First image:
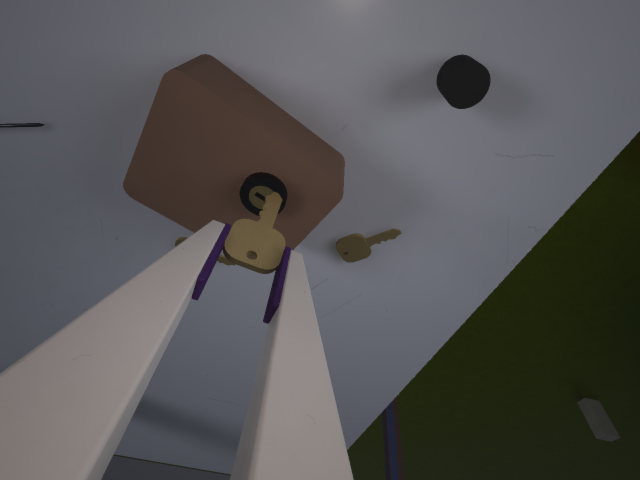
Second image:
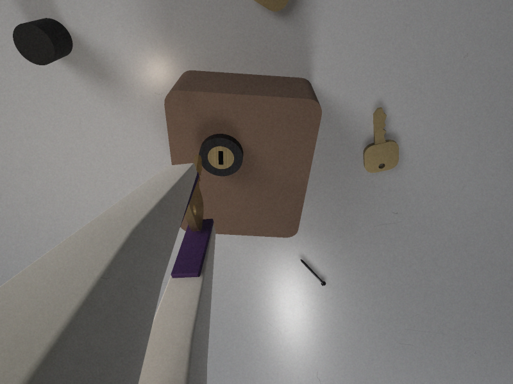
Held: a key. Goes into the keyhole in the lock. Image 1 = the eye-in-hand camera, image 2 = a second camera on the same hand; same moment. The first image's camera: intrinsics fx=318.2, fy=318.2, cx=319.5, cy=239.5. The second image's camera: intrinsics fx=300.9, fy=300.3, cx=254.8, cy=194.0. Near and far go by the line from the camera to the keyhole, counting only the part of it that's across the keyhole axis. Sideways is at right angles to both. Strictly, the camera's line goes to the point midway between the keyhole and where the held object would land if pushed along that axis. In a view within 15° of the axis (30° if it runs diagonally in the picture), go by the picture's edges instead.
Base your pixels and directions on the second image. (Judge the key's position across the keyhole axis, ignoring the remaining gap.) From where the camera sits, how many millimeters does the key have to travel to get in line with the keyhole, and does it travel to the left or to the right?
10 mm, to the right
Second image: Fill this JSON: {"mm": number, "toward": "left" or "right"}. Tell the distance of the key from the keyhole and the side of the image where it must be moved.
{"mm": 10, "toward": "right"}
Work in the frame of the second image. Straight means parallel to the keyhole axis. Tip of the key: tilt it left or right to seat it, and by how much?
Right by 4.4°
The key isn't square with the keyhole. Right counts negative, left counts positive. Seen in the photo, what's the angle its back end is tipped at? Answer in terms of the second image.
-4.4°
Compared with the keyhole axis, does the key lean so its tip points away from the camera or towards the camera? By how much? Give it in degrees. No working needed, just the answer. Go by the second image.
away, 1.5°
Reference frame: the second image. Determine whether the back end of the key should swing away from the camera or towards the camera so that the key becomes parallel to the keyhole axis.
away
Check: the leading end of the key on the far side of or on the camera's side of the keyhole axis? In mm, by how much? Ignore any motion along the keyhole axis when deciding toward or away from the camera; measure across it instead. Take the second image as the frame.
0 mm
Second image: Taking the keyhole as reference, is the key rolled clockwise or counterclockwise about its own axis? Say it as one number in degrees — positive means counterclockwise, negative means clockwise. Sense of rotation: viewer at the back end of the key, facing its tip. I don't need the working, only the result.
12.2
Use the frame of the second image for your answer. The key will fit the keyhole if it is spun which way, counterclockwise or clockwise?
clockwise
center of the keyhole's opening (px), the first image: (262, 197)
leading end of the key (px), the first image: (275, 194)
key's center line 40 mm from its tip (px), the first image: (250, 258)
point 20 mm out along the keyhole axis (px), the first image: (252, 222)
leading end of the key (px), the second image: (199, 158)
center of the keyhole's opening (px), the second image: (220, 157)
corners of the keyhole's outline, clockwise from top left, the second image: (218, 150), (223, 151), (223, 164), (218, 164)
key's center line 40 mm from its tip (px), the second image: (190, 211)
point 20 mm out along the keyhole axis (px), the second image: (216, 180)
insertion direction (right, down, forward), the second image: [0.01, -0.60, 0.80]
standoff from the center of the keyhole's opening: 6 mm
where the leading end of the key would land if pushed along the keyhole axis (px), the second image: (201, 152)
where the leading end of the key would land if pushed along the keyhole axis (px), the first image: (278, 187)
